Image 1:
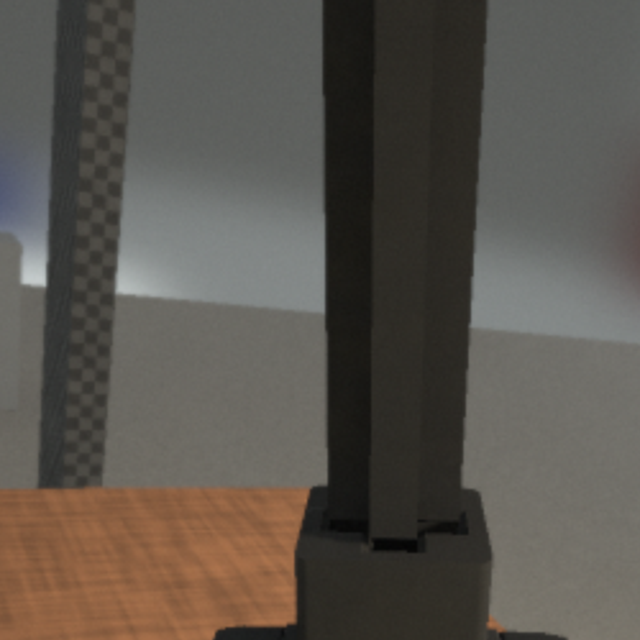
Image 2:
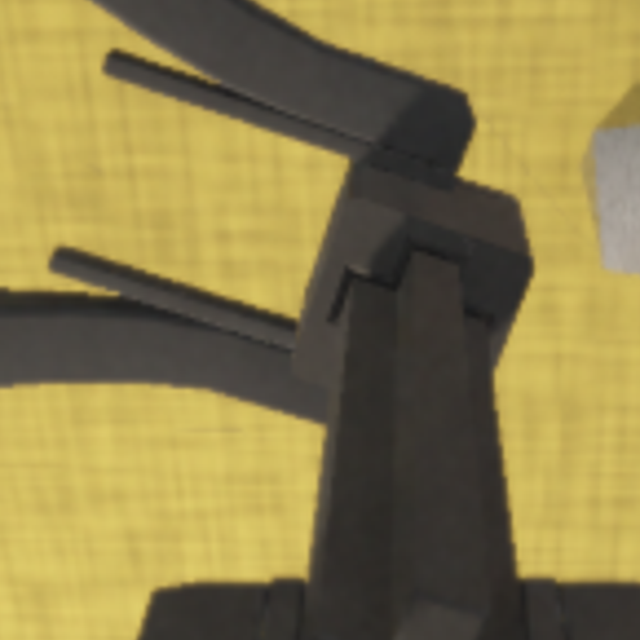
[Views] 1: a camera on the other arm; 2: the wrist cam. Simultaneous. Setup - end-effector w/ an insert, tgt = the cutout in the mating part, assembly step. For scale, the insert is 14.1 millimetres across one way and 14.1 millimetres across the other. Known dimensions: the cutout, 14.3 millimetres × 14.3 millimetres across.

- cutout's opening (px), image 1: (394, 520)
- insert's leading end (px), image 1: (393, 513)
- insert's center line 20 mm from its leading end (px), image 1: (397, 330)
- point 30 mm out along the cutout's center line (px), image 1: (400, 233)
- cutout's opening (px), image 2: (411, 318)
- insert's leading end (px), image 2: (412, 320)
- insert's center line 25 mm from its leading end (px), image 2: (412, 416)
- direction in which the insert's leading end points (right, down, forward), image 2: [-0.02, -0.40, 0.92]
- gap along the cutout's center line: 0.0008 m
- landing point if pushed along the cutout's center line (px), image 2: (412, 317)
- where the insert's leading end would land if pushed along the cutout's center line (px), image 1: (393, 520)
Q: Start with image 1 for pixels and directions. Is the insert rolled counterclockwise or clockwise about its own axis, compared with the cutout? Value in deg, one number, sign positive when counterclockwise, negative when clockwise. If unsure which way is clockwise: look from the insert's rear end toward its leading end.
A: 0.0
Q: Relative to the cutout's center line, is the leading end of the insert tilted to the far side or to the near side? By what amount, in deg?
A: near side, 0.1°
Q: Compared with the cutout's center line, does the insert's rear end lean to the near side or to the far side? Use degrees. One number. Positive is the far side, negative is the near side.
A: +0.1
